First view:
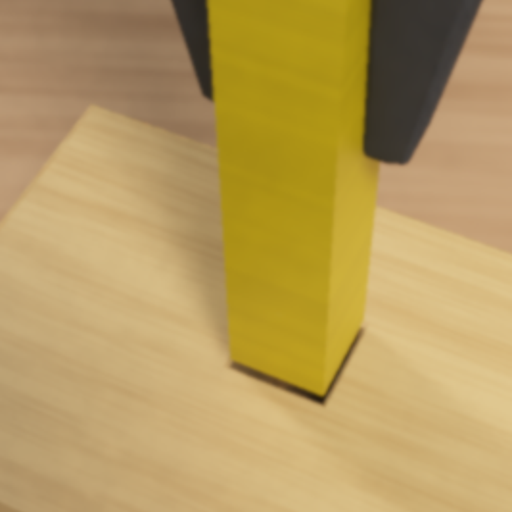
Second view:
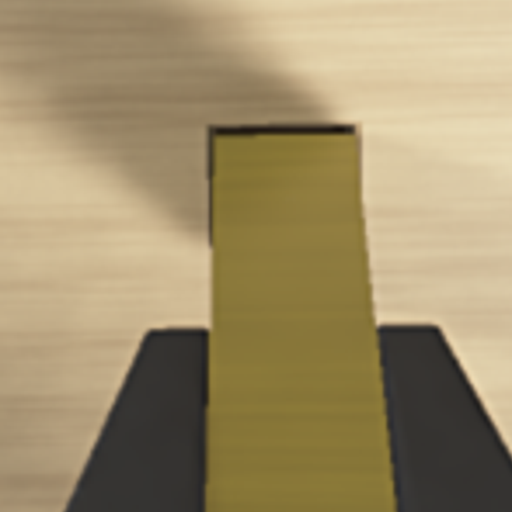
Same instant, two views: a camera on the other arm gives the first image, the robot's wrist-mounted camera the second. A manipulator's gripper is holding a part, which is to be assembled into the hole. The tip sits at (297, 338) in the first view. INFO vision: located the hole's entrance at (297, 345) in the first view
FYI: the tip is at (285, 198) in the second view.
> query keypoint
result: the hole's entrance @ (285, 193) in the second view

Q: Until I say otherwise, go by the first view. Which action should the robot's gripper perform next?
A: It's lined up and straight, so slide it straight in.
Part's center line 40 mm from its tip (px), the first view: (304, 76)
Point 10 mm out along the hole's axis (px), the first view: (298, 293)
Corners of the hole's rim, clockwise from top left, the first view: (273, 290), (364, 325), (322, 402), (228, 365)
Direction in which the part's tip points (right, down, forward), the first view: [0.00, 0.52, 0.85]
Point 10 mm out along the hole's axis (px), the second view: (287, 245)
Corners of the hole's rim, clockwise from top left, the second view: (212, 130), (356, 127), (355, 254), (215, 257)
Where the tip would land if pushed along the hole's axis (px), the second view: (285, 192)
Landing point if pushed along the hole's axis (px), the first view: (297, 344)
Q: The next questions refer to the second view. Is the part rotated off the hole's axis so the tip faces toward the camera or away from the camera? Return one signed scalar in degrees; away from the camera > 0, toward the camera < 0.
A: 0.0
